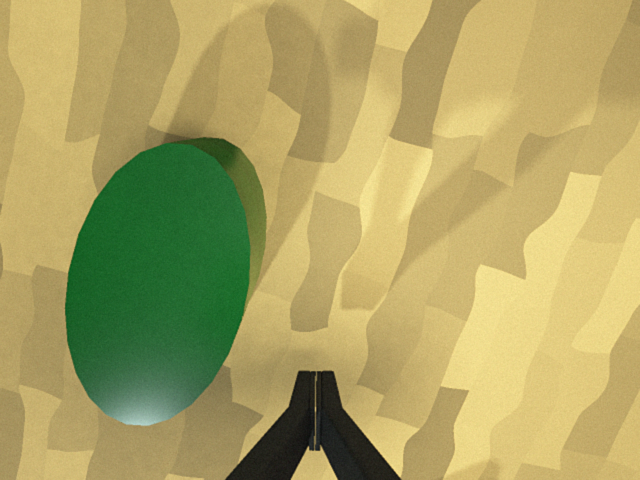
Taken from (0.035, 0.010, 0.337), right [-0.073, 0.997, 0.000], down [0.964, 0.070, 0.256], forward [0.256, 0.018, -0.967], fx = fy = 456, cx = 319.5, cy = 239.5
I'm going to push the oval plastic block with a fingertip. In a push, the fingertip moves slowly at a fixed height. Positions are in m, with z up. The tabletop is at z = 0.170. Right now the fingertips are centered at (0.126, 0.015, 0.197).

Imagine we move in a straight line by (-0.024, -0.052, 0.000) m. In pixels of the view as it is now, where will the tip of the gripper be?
(164, 315)

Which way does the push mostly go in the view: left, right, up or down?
left

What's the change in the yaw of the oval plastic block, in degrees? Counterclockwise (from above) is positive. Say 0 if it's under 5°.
-25

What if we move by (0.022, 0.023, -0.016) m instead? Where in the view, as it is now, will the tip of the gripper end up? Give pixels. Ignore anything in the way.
(370, 418)
